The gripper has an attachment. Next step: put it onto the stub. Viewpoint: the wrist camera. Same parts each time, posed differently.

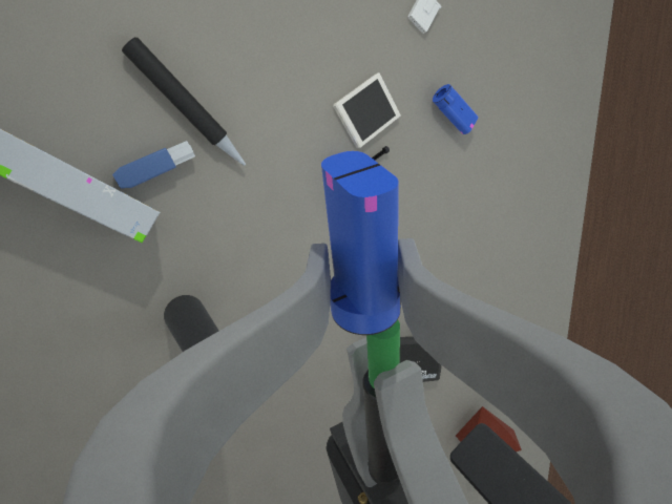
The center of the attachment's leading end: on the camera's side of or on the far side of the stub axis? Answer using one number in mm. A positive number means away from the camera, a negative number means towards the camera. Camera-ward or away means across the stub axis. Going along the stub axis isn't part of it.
-1
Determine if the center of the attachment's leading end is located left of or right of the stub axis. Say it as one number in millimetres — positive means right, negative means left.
-5
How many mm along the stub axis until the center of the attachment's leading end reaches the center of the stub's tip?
7 mm

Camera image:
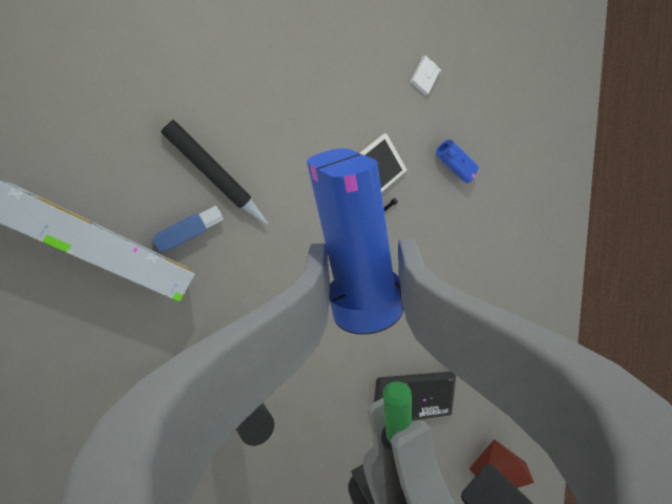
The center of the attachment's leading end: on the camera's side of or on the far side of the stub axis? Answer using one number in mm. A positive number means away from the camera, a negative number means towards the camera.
-9
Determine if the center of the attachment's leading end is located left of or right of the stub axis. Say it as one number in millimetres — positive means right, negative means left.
-7
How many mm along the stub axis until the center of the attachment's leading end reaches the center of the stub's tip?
50 mm

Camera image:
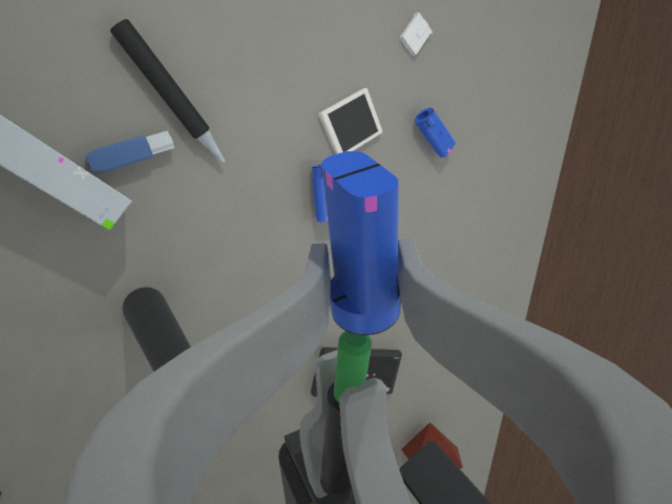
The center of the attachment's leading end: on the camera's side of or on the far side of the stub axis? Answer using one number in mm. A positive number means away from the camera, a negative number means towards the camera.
1
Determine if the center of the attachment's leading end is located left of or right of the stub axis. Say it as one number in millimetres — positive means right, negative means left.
2
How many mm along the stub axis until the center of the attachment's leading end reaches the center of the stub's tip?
13 mm

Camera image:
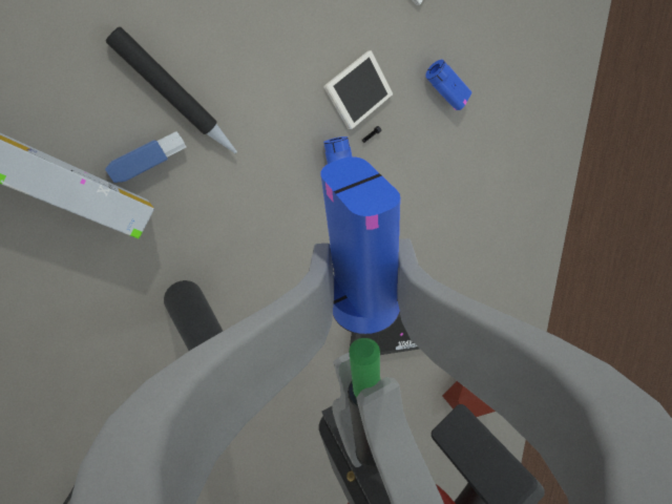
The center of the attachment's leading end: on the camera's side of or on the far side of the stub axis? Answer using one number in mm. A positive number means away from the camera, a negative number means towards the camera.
1
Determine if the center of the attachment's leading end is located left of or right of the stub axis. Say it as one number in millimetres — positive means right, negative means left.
1
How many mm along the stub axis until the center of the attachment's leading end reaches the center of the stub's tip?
23 mm

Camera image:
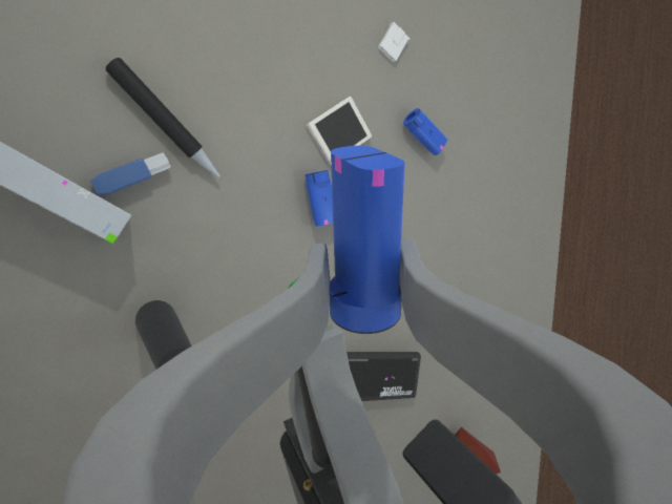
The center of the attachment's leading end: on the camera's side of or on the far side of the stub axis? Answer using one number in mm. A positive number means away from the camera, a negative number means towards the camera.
-21
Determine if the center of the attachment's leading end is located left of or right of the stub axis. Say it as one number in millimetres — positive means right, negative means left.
18
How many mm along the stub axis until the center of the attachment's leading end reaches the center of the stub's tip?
3 mm
